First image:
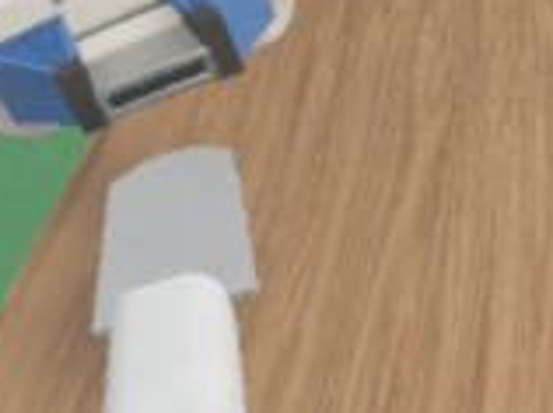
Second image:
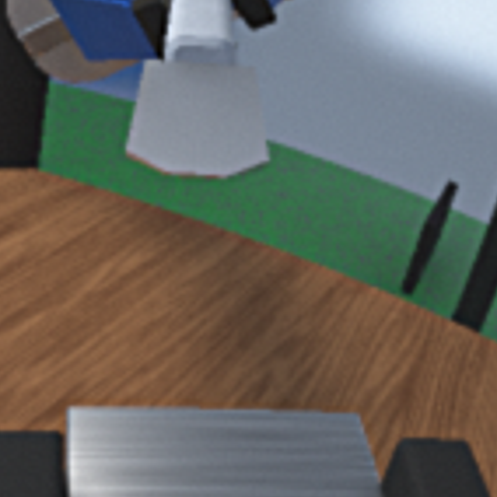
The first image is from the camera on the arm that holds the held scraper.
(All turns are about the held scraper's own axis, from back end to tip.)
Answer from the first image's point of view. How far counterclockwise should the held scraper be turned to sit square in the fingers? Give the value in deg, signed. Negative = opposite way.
-27
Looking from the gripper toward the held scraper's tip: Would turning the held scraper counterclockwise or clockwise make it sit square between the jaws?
clockwise
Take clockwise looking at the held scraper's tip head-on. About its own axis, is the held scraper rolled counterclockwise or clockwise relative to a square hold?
clockwise
